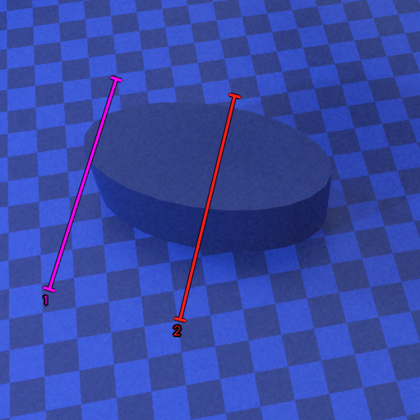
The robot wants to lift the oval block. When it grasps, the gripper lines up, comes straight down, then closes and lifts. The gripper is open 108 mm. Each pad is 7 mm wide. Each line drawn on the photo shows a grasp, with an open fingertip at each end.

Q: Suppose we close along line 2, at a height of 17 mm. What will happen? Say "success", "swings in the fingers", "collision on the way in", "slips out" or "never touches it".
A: success
